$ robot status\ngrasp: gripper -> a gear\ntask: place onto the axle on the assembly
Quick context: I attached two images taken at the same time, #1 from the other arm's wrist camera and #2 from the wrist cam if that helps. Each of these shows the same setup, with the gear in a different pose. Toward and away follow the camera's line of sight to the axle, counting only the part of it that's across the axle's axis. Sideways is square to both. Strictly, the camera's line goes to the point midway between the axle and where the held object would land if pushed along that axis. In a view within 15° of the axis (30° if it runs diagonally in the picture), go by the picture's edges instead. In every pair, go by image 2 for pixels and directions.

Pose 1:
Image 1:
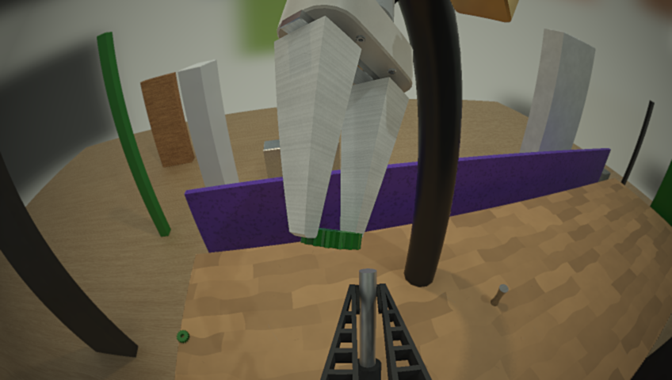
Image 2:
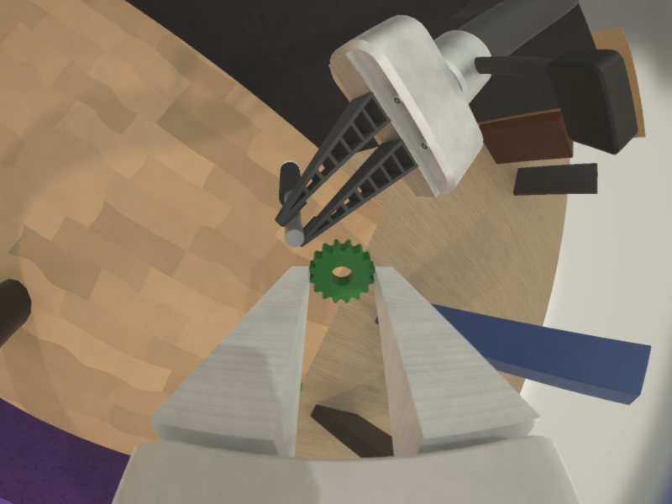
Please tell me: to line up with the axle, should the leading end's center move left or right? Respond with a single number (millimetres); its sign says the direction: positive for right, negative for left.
-20
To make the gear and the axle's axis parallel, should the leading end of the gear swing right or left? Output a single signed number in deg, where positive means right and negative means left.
-8
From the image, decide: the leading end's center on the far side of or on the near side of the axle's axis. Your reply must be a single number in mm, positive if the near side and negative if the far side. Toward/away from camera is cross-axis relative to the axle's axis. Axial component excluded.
-12
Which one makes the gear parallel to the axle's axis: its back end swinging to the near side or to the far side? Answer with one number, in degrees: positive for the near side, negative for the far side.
-4

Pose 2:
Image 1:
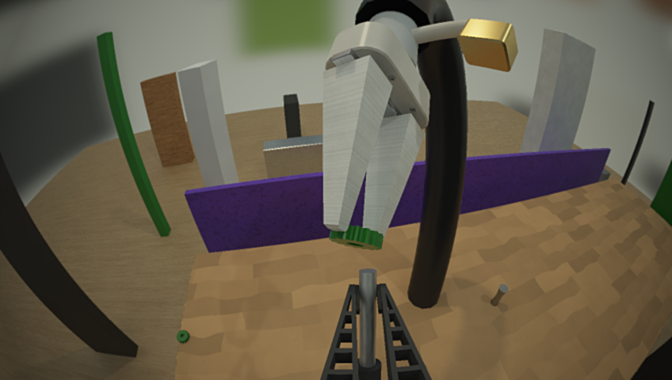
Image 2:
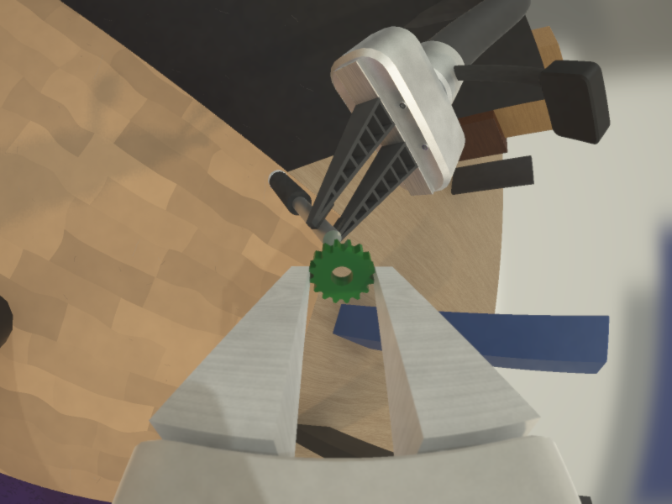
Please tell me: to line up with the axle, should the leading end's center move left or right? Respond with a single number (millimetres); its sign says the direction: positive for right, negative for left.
6
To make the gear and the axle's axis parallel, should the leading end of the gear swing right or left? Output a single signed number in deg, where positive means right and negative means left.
-17
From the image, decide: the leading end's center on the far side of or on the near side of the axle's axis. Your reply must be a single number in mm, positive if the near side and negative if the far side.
-7
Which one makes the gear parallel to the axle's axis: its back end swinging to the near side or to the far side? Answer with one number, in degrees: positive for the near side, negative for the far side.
-13

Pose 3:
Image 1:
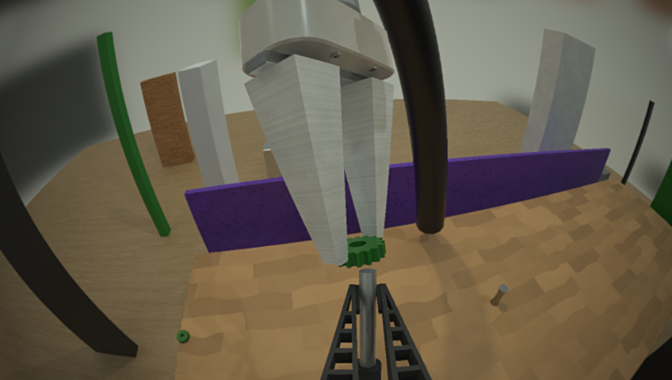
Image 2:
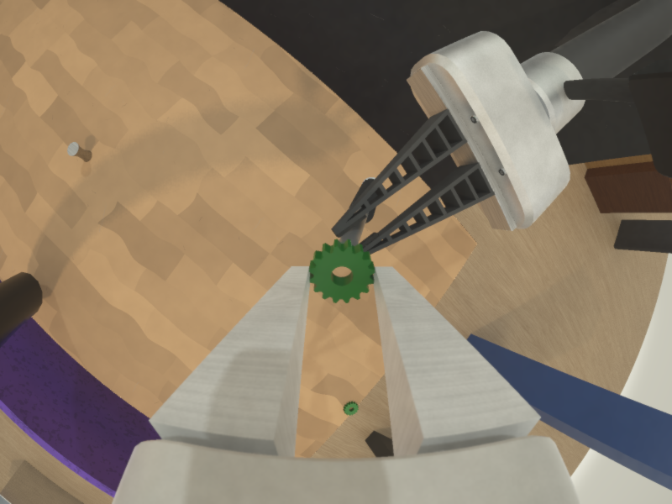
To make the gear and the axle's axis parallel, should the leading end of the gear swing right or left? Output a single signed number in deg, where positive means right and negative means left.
11
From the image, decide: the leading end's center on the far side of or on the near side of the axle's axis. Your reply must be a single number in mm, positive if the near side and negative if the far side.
-6
